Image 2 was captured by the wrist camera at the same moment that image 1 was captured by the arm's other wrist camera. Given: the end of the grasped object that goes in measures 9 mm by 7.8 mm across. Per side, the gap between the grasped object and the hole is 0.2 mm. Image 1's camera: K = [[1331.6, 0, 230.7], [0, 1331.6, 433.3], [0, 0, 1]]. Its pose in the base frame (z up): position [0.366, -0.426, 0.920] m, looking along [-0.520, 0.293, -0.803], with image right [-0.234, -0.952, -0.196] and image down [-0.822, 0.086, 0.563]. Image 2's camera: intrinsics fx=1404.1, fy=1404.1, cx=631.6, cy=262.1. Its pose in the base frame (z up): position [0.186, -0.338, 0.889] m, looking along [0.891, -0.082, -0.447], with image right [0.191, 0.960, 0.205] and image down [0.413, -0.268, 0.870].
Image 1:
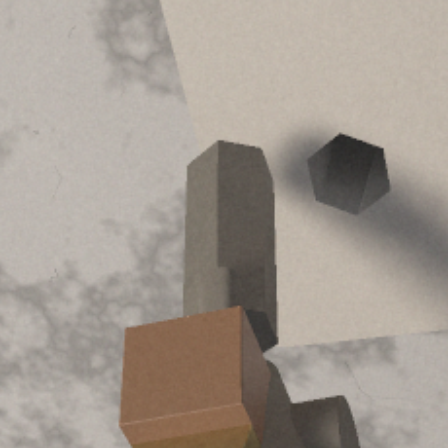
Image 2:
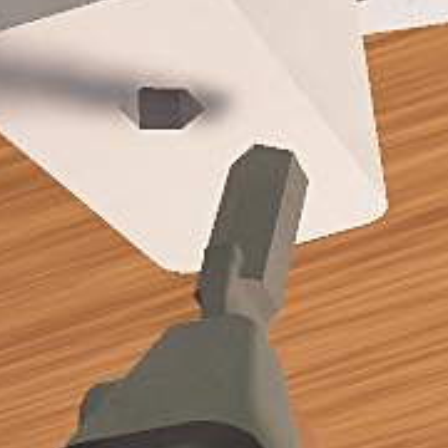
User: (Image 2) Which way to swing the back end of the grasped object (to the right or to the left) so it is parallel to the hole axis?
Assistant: Right
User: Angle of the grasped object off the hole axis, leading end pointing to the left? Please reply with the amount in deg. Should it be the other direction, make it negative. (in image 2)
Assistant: -13.7
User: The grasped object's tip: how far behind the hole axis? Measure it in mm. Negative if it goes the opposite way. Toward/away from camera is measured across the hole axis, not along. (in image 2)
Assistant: +1.4
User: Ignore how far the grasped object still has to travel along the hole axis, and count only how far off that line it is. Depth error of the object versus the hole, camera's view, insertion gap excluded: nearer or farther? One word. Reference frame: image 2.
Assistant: farther
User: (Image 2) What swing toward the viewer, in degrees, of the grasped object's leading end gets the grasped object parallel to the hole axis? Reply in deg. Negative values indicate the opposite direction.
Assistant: +17.3
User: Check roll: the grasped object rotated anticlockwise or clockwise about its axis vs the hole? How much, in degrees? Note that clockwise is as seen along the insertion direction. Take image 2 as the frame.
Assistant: 0.5 degrees anticlockwise
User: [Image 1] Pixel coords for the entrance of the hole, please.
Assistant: (348, 175)
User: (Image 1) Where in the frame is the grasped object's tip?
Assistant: (230, 171)
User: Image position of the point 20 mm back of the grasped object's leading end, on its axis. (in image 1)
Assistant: (230, 322)
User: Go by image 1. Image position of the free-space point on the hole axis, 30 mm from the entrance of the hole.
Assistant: (305, 314)
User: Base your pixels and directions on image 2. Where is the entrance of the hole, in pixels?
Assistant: (162, 108)
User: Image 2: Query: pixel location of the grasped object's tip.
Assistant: (270, 171)
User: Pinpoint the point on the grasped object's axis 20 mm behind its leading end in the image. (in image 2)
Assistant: (239, 292)
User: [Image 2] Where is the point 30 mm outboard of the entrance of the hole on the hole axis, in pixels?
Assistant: (178, 341)
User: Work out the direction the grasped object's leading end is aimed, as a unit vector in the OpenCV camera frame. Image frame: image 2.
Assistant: [-0.02, -0.69, 0.73]
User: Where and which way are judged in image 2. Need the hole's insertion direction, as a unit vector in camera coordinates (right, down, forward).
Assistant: [-0.21, -0.87, 0.45]
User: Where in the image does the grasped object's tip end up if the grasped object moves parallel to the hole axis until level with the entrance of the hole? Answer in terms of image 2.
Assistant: (263, 110)
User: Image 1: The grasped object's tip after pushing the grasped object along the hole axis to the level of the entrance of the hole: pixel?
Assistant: (246, 138)
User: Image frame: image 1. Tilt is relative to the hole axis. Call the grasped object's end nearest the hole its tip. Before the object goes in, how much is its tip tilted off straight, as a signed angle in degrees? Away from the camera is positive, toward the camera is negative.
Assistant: -15.0°
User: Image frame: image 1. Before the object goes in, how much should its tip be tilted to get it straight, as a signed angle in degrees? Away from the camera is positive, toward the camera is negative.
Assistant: +15.0°
